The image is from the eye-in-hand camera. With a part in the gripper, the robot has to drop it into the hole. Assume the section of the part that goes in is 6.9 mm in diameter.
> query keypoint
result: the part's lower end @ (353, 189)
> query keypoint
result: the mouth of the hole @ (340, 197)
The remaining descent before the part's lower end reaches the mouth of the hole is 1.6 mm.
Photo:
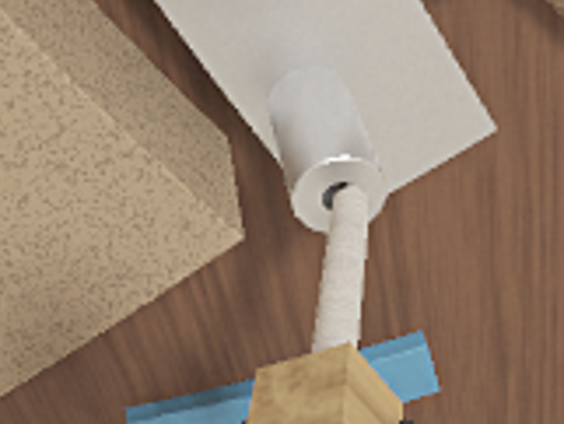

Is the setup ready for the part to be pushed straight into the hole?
Not yet. Tilt the part's tail end 16 deg to the right and 4 deg away from the viewer, pivoting on its tip. Move the part 3 mm to the left and 2 mm away from the viewer. Then slide it straight in.

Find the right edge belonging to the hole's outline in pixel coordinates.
(357, 191)

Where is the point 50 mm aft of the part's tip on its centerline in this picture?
(330, 390)

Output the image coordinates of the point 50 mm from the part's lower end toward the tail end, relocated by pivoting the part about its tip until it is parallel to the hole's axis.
(424, 384)

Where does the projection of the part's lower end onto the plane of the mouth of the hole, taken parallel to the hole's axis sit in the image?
(351, 184)

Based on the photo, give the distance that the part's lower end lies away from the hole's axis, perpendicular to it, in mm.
4 mm
